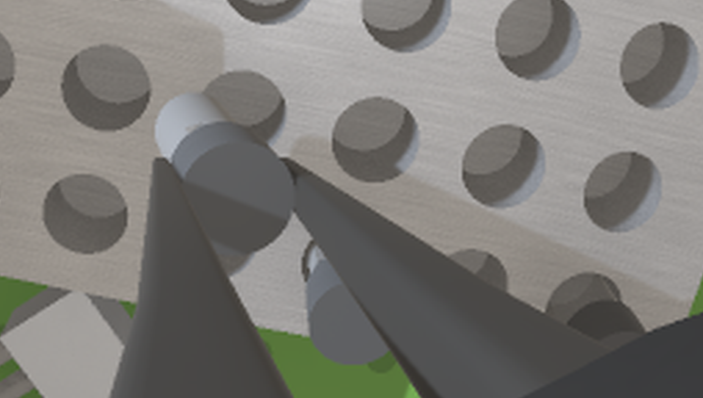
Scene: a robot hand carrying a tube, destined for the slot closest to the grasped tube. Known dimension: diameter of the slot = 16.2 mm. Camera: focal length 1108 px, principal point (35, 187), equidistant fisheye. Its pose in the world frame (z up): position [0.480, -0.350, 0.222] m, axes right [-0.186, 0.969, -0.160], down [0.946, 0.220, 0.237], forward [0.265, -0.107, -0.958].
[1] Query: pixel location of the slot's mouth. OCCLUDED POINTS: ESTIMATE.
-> (241, 114)

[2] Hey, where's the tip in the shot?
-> (192, 129)

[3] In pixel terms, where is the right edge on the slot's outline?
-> (286, 117)

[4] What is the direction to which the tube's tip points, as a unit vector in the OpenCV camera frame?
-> [0.00, -0.27, 0.96]

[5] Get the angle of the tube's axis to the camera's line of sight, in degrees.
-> 14.7 degrees

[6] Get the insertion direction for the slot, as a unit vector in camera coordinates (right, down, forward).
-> [0.18, -0.34, 0.92]

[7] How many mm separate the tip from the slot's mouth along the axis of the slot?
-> 9.6 mm

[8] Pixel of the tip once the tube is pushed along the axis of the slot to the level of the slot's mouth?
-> (194, 113)

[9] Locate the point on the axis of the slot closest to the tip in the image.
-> (241, 129)

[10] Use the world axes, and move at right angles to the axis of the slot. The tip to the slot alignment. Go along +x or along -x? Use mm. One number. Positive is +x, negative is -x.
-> -1.9

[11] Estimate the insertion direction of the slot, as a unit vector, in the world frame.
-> [-0.11, 0.00, -0.99]

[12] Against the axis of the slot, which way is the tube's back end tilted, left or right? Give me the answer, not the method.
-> right

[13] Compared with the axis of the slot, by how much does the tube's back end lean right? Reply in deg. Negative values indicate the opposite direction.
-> 10.0

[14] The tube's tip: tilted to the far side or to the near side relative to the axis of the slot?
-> far side

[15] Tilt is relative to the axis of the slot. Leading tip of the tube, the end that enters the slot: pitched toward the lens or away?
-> Away

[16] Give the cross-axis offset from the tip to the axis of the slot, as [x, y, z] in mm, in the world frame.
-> [-1.9, 8.2, 0.2]

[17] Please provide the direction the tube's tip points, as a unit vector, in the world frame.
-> [0.00, -0.16, -0.99]

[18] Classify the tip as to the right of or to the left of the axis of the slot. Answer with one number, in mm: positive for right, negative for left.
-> -8.4

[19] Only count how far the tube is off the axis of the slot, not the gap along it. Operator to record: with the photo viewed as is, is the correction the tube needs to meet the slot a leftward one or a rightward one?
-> Rightward
